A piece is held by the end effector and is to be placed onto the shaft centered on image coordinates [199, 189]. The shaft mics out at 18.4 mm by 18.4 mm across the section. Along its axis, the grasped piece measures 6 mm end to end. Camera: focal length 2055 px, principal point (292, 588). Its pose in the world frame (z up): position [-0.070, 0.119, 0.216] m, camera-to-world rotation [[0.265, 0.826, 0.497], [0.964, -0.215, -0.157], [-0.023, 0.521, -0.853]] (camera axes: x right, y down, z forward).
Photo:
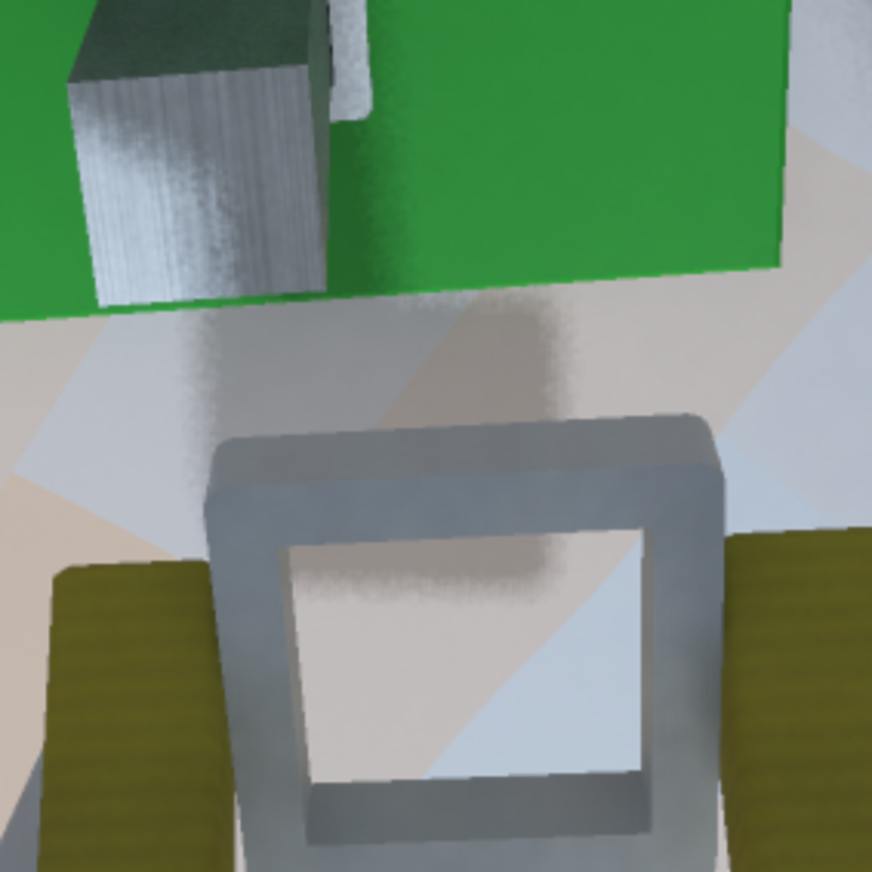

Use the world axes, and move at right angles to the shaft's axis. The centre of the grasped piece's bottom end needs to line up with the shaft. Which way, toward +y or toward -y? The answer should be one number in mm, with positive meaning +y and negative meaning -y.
-16.4
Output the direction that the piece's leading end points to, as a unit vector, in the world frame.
[0.03, 0.02, -1.00]
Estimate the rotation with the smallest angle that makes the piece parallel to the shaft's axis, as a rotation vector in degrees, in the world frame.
[-1, 2, 0]
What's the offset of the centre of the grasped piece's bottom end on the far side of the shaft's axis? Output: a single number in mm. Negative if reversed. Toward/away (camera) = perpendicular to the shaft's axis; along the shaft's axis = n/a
4.8
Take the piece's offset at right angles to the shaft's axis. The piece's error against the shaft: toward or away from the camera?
Away
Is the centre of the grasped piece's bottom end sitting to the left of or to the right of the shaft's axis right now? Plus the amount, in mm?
right, 18.6 mm
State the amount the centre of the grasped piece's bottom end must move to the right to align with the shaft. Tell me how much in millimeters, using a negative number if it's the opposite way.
-18.6
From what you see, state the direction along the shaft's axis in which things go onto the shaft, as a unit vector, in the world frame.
[0.00, 0.00, -1.00]
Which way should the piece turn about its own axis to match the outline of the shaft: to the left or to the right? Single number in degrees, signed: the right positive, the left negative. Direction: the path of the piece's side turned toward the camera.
-0.1
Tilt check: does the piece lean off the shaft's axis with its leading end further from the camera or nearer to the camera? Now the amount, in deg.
further, 1.4 degrees
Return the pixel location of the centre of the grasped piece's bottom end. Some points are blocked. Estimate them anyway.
(468, 636)
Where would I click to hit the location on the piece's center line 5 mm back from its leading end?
(470, 684)
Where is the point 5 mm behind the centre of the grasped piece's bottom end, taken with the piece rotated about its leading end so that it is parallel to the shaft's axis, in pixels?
(473, 686)
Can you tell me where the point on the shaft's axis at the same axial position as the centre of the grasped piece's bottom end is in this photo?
(137, 551)
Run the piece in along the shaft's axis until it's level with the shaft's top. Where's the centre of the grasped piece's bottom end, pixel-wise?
(433, 254)
